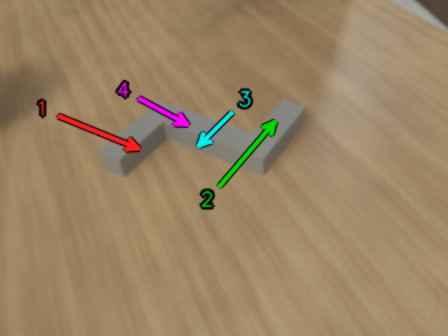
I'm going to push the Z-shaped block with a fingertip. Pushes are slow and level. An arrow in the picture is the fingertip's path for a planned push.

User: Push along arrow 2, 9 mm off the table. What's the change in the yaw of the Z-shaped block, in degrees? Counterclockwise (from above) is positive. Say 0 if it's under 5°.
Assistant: 38
